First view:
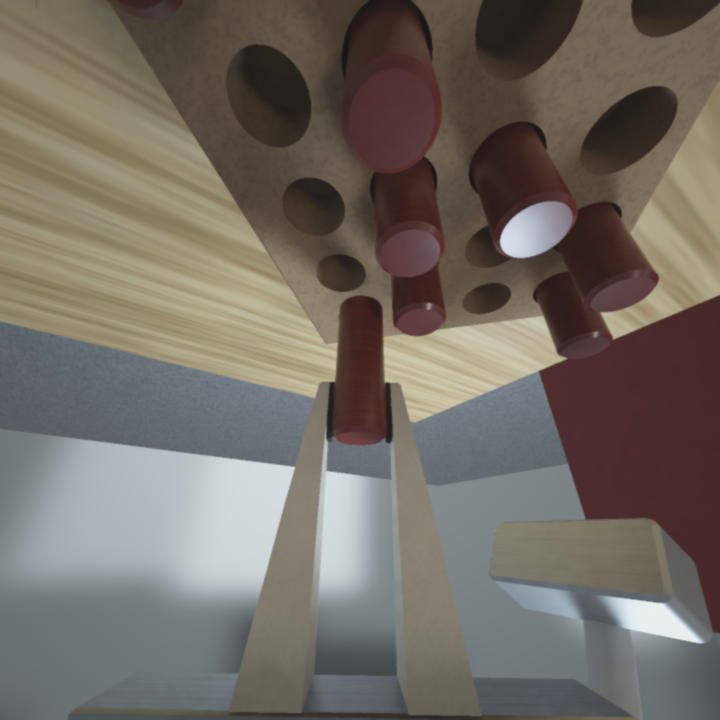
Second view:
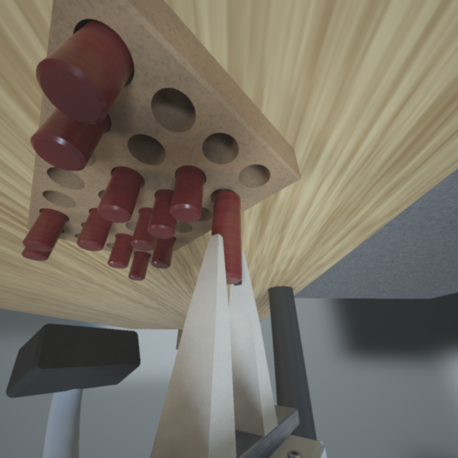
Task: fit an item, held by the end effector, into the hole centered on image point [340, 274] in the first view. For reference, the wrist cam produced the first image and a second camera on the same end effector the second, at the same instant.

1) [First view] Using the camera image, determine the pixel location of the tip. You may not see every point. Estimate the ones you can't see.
[361, 307]
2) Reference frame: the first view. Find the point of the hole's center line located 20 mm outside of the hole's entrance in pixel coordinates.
[337, 317]
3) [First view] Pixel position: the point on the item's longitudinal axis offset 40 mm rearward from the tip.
[359, 408]
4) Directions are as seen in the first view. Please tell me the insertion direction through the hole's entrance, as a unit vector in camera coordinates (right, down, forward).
[0.02, -0.86, 0.51]
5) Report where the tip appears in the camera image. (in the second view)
[227, 198]
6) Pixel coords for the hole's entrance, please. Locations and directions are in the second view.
[223, 197]
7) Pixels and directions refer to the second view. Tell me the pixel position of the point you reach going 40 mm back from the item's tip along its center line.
[225, 261]
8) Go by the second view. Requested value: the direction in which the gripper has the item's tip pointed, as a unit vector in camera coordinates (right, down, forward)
[0.01, -0.86, 0.51]
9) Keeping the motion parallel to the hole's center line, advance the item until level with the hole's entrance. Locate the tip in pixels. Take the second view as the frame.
[227, 187]
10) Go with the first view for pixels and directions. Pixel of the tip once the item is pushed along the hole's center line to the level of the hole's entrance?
[361, 289]
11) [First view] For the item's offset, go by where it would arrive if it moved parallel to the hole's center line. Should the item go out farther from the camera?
No
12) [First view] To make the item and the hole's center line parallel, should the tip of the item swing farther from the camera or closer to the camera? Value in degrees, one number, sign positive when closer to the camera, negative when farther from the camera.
0
